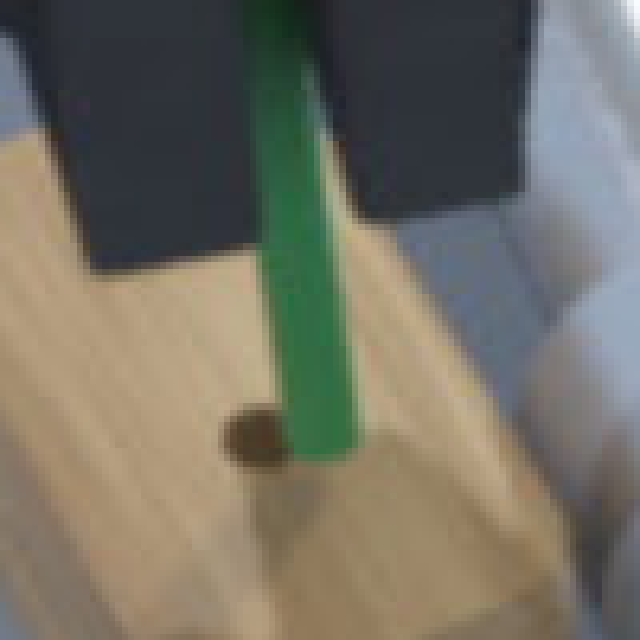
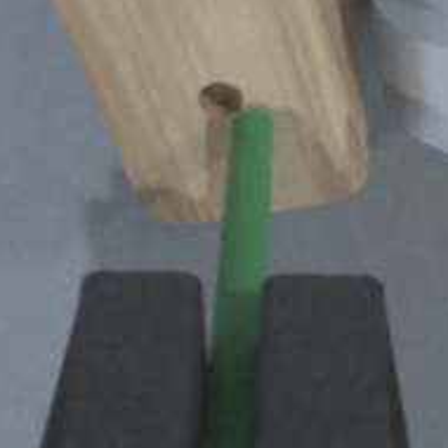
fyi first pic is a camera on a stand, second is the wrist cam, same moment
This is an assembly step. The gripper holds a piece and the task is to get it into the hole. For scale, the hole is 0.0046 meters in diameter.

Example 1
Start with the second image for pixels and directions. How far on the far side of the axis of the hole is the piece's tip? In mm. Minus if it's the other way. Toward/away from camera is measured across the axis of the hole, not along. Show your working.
The second image: tip at (252, 126), hole at (220, 99)
The first image: tip at (323, 434), hole at (261, 437)
Let g be the gap along the axis, d the offset away from the second image's camera, and s the offset to the right in the second image
s ≈ 3.3 mm
In the second image it looks 2.4 mm out along the axis: 0.68 g + 0.73 d - 0.01 s = 2.4
In the first image it looks -0.3 mm out along the axis: 0.61 g - 0.79 d + 0.02 s = -0.3
Solving: g = 1.7 mm, d = 1.8 mm
Answer: 1.8

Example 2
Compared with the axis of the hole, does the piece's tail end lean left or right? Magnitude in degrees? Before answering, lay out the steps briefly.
Tip at (252, 126)
30 mm back along its center line: (235, 362)
If it were straight, that would be at (239, 388)
The difference has a component of 5.6 px left
At about 12.36 px/mm, that's 5.6 / 12.36 = 0.5 mm
Its tail end leans asin(0.5 / 30) = 1° that way, so its tip points right
Answer: Left, 1 deg

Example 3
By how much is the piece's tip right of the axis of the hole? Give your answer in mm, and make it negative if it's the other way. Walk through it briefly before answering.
Tip at (252, 126), hole at (220, 99)
Gap along the axis ≈ 1.7 mm
Pushed straight in, it lands at (253, 114)
Its miss has a component of 33.3 px right
Scale that way ≈ 9.98 px/mm
Offset = 33.3 / 9.98 = 3.3 mm
Answer: 3.3

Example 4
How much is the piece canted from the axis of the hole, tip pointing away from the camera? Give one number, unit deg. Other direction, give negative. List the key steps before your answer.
If it were straight, the piece would be seen about 44° from end-on
It's seen about 38° from end-on
Its tail end leans 44 - 38 = 6° towards the camera, so its tip points away from the camera
Answer: 6
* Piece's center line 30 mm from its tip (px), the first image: (262, 37)
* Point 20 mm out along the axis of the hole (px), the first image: (230, 206)
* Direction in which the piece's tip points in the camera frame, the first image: [0.05, 0.58, 0.81]
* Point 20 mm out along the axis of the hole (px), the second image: (208, 257)
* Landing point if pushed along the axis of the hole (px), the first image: (325, 453)
